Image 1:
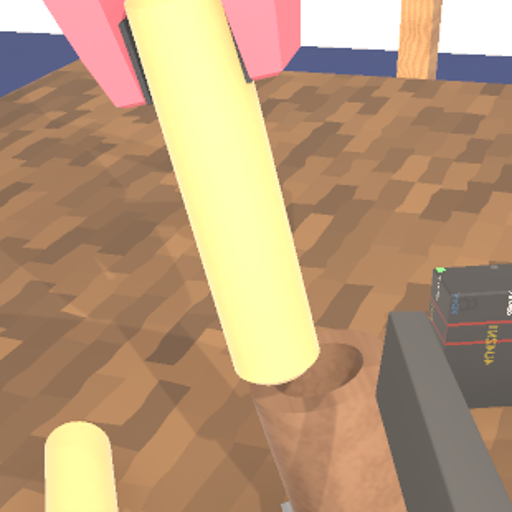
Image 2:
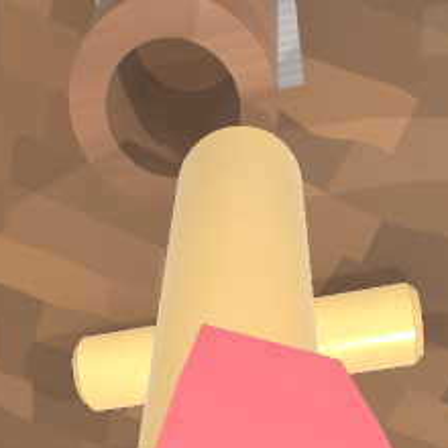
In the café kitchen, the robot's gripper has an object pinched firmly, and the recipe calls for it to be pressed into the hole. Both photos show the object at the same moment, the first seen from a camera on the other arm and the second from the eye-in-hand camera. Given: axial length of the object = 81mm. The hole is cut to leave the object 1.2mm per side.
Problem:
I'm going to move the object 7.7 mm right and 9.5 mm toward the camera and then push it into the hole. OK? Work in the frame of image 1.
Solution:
Not yet. That move goes the wrong way. Tilt the object's rear end 3 degrees left, pivoting on its tip. Move the object 7.7 mm right and 9.5 mm away from the camera. Then push it straight in.
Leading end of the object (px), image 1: [278, 365]
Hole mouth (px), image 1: [317, 369]
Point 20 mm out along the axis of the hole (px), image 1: [294, 294]
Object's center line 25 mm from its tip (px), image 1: [250, 263]
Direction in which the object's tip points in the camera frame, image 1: [0.28, 0.79, 0.55]
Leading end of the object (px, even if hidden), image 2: [239, 184]
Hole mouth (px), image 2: [172, 112]
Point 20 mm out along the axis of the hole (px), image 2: [160, 177]
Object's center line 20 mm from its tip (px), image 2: [237, 252]
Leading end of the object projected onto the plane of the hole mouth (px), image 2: [241, 152]
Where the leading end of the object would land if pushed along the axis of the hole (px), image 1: [291, 402]
